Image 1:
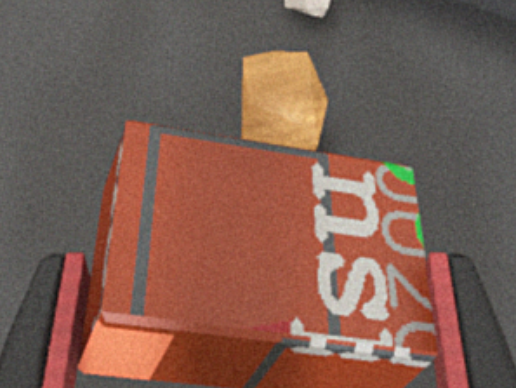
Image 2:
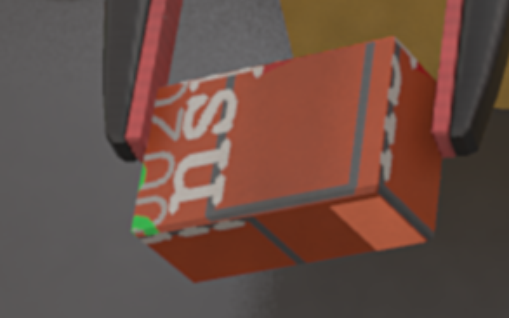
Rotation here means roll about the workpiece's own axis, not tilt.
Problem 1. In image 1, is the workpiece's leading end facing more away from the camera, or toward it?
away
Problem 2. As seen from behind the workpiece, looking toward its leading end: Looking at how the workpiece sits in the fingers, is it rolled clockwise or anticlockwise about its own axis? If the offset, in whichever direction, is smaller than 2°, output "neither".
clockwise
